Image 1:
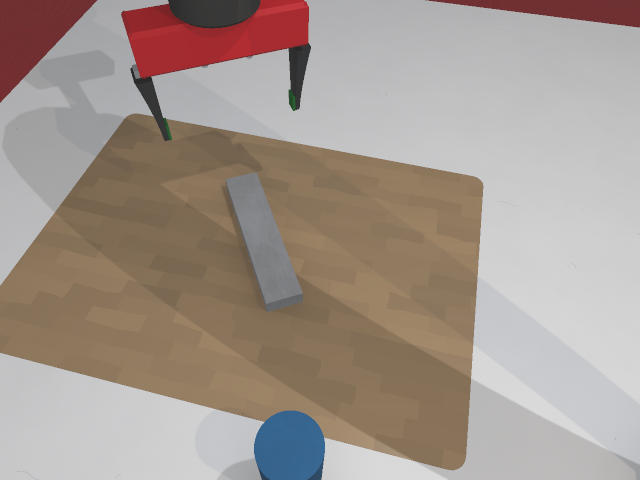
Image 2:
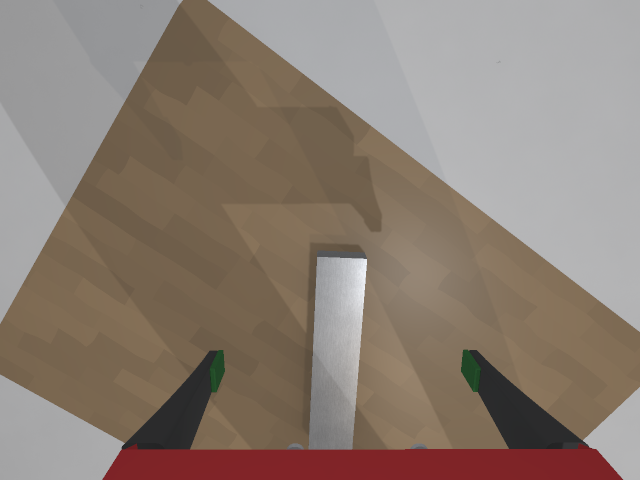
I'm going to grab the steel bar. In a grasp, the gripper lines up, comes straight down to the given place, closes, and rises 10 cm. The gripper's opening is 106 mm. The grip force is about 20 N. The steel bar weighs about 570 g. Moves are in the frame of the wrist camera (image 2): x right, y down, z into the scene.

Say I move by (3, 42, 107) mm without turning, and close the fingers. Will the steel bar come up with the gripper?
Yes.

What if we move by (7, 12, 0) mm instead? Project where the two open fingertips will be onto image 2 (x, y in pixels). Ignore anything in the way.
(239, 388) and (476, 387)

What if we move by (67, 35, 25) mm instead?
(367, 413) and (575, 413)

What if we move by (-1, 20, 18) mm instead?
(230, 389) and (445, 389)

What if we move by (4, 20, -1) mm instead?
(233, 407) and (471, 406)

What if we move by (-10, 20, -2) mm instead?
(201, 407) and (441, 406)

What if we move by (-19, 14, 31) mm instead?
(202, 369) and (403, 368)

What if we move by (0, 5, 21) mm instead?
(234, 358) and (446, 357)

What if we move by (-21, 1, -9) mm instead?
(170, 368) and (419, 367)
